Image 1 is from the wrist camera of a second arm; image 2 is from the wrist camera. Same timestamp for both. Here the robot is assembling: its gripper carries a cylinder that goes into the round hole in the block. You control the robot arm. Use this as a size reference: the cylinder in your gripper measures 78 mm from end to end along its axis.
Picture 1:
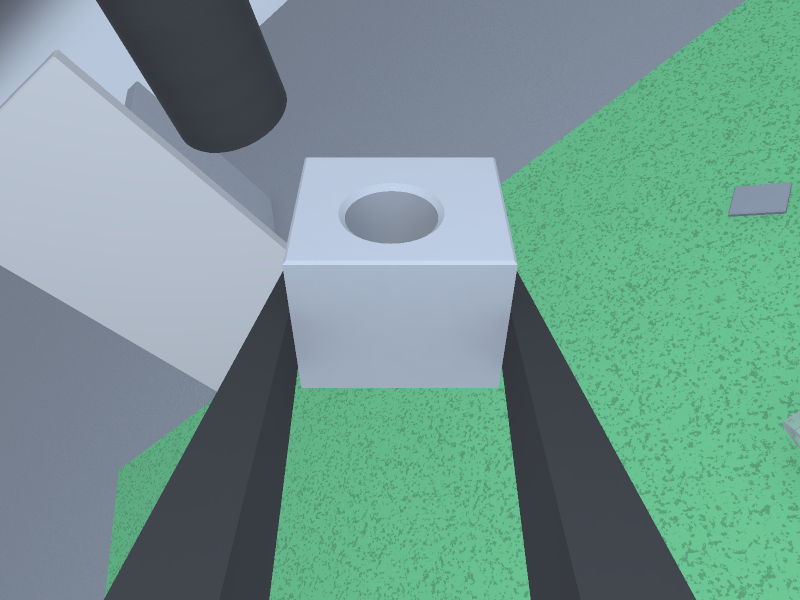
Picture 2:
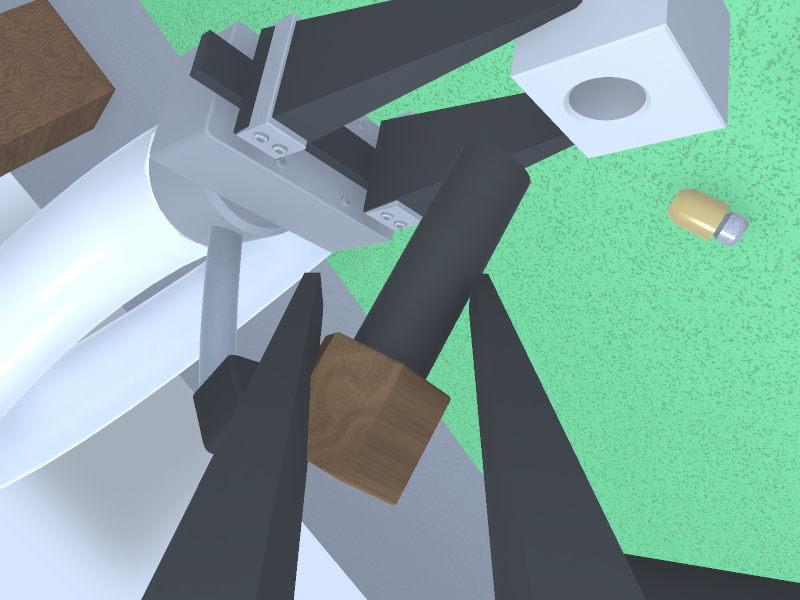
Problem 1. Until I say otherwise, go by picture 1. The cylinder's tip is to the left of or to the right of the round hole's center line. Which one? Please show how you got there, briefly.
Tip at (232, 110), round hole at (391, 211)
Gap along the axis ≈ 28.8 mm
Pushed straight in, it lands at (258, 253)
Its miss has a component of 136.1 px to the left
Scale that way ≈ 5.09 px/mm
Offset = 136.1 / 5.09 = 26.7 mm
Answer: left

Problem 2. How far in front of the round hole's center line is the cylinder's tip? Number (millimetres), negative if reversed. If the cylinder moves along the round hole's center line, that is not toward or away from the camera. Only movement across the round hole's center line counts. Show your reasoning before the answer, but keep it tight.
Picture 1: tip at (232, 110), round hole at (391, 211)
Picture 2: tip at (494, 167), round hole at (606, 103)
Let g be the gap along the axis, d the offset away from picture 1's camera, and s the offset to the right in picture 1
s ≈ -26.7 mm
In picture 1 it looks 16.2 mm out along the axis: 0.83 g + 0.56 d + 0.07 s = 16.2
In picture 2 it looks 14.6 mm out along the axis: 0.82 g - 0.32 d + 0.47 s = 14.6
Solving: g = 29.0 mm, d = -10.6 mm
Answer: +10.6

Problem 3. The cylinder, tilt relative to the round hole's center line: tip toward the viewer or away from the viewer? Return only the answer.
away

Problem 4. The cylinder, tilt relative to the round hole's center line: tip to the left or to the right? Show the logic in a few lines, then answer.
Tip at (232, 110)
10 mm back along its center line: (206, 59)
If it were straight, that would be at (220, 48)
The difference has a component of 14.2 px to the left
At about 6.87 px/mm, that's 14.2 / 6.87 = 2.1 mm
Its back end leans asin(2.1 / 10) = 12° that way, so its tip points to the right
Answer: right

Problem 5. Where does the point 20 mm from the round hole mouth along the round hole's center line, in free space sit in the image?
(390, 121)

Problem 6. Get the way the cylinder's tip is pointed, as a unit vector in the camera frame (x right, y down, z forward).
[0.17, 0.51, 0.84]

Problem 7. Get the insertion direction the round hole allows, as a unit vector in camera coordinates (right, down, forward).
[0.00, 0.74, 0.67]

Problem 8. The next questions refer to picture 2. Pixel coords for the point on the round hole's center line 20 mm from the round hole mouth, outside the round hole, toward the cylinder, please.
(600, 171)

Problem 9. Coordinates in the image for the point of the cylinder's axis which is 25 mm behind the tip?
(445, 257)

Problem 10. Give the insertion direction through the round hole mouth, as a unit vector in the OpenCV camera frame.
[0.17, -0.94, 0.28]

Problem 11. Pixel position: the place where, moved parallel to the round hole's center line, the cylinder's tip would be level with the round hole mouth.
(509, 64)
